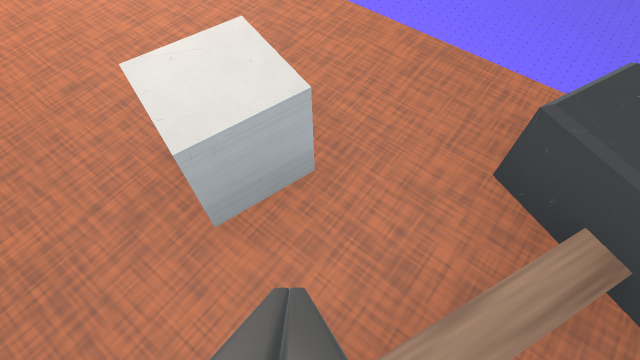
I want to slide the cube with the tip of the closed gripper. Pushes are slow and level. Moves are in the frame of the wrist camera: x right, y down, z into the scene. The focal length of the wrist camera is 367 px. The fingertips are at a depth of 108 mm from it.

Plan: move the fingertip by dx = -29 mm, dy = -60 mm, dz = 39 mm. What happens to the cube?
It slides along with almost no turn.

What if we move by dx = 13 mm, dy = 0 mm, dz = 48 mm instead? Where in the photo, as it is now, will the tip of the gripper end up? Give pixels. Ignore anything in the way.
[329, 259]

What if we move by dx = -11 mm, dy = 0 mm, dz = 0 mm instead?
[252, 295]

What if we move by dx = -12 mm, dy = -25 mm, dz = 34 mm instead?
[265, 201]

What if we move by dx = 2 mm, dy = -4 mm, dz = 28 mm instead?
[301, 261]

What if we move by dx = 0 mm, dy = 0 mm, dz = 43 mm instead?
[298, 262]

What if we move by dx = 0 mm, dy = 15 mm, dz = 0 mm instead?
[289, 345]

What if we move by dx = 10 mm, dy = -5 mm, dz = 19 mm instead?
[324, 262]
